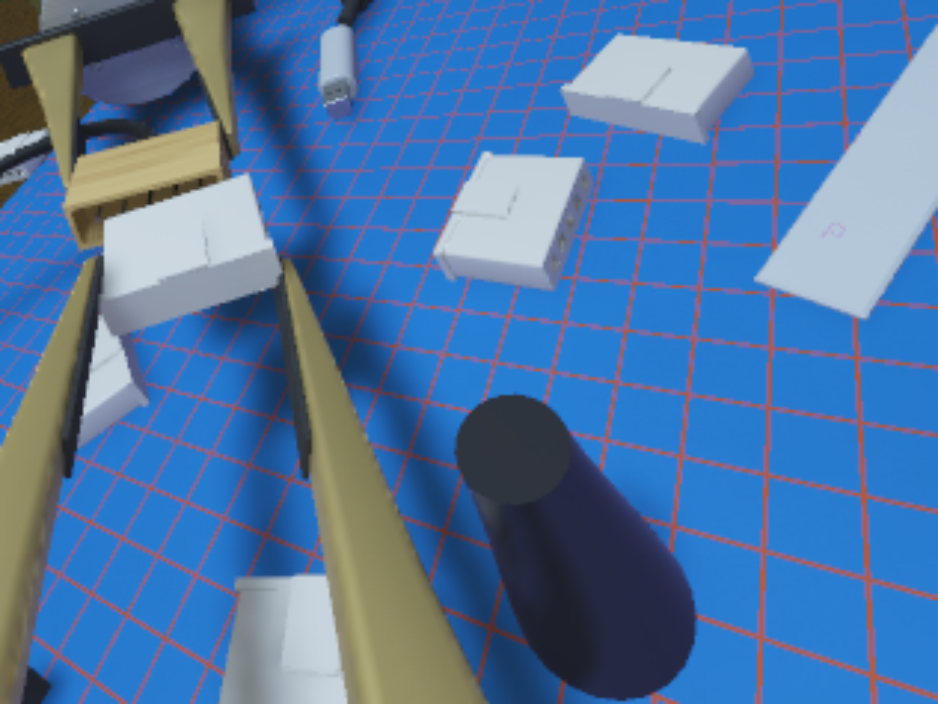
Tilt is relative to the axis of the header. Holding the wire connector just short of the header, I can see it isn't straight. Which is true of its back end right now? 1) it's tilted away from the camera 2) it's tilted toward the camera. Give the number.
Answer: 1

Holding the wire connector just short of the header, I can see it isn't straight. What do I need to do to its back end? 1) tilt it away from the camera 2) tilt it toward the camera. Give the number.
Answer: 2

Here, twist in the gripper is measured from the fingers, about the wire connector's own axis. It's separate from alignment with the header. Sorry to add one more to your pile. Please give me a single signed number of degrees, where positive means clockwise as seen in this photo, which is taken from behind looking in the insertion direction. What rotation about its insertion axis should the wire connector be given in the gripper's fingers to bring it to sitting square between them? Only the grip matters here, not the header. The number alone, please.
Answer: 19

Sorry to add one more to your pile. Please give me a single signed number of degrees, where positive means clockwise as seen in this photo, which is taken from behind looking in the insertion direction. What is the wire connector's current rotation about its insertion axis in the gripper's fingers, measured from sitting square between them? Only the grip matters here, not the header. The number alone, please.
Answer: -19

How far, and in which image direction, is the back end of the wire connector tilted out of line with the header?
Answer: 5° to the right

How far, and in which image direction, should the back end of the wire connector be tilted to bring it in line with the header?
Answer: 5° to the left

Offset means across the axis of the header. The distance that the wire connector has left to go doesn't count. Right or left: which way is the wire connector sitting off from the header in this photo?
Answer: right

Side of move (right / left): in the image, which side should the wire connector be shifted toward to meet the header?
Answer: Left

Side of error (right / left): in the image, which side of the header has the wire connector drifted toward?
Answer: Right

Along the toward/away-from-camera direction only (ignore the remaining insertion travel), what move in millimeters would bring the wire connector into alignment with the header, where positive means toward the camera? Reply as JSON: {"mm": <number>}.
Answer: {"mm": -2.3}

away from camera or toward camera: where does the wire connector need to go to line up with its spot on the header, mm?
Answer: away from camera, 2.3 mm

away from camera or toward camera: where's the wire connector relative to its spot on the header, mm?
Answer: toward camera, 2.3 mm
